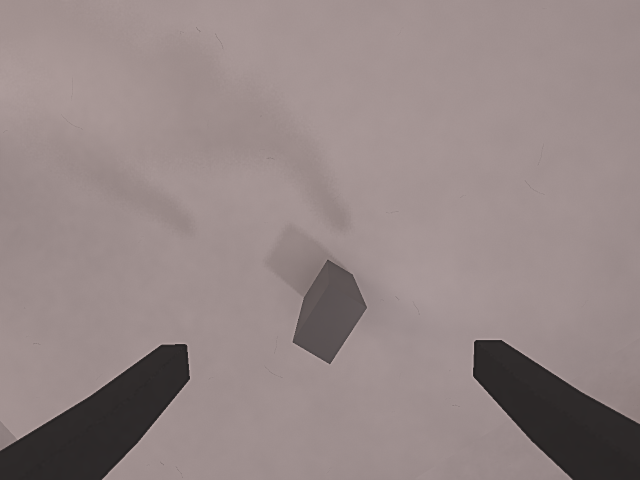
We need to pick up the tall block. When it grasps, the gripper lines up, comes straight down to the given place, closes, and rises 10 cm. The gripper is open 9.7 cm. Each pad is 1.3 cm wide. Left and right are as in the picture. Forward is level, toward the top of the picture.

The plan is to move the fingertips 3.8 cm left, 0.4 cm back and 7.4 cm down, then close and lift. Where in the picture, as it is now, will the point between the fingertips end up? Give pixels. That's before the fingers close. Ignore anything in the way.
[267, 298]

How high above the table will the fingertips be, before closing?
3.1 cm

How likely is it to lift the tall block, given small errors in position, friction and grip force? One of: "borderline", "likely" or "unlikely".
unlikely

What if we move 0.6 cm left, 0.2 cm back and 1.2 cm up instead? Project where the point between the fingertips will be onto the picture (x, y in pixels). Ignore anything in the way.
[310, 387]

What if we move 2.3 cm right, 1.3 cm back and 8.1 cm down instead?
[361, 309]

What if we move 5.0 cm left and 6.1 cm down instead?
[240, 299]

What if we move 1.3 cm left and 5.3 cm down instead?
[304, 305]
